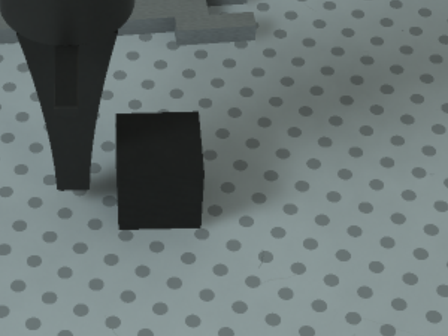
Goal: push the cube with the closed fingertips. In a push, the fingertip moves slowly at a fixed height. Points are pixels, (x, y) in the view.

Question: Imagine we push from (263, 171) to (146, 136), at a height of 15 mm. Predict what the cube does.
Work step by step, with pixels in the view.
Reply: In the view, it goes mostly left.
The center of mass is at (158, 170). Projected to the push's height, it's at (158, 179).
The push's line passes above the center of mass.
Pushing left, above the center of mass, turns it counterclockwise.
Answer: It slides, and turns counterclockwise by about 50° (seen from above).
